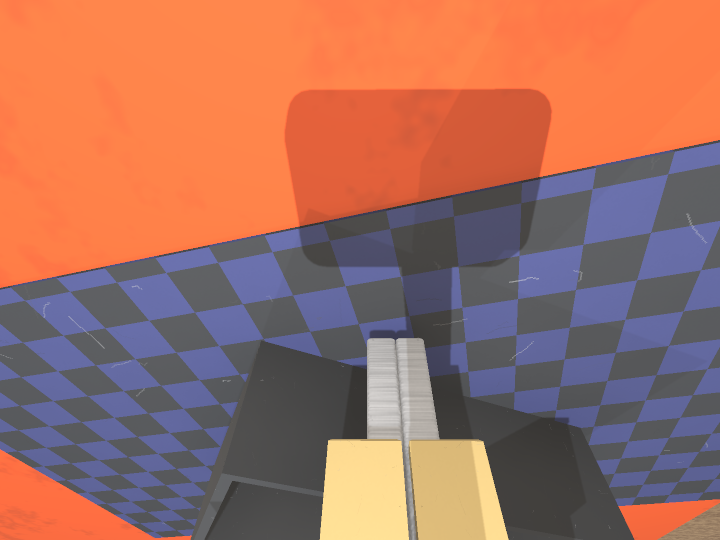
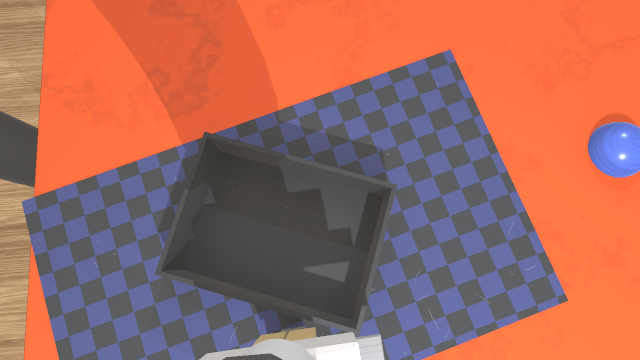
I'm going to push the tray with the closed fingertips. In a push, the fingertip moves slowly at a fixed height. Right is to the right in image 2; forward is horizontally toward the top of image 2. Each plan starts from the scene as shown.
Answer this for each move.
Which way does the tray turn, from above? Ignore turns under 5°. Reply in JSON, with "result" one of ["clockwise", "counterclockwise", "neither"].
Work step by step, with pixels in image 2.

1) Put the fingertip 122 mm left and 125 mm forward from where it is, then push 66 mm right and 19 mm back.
Center of mass: [282, 231]
Path: [167, 200] to [235, 220]
Looking along the push, its line passes 1 mm right of the center of mass.
That leaves almost no lever to turn it.
Answer: {"result": "neither"}

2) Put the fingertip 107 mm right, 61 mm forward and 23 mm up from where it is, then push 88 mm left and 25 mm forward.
Center of mass: [282, 231]
Path: [416, 269] to [315, 240]
The line of the push goes through the center of mass.
That leaves almost no lever to turn it.
Answer: {"result": "neither"}

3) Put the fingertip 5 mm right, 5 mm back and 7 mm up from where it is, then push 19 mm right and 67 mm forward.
Center of mass: [282, 231]
Path: [299, 346] to [321, 268]
Looking along the push, its line passes 43 mm right of the center of mass.
Pushing on the right turns it counterclockwise.
Answer: {"result": "counterclockwise"}

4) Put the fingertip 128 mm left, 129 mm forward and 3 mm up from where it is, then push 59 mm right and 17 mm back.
Center of mass: [282, 231]
Path: [160, 195] to [222, 213]
Looking along the push, its line passes 1 mm left of the center of mass.
That leaves almost no lever to turn it.
Answer: {"result": "neither"}
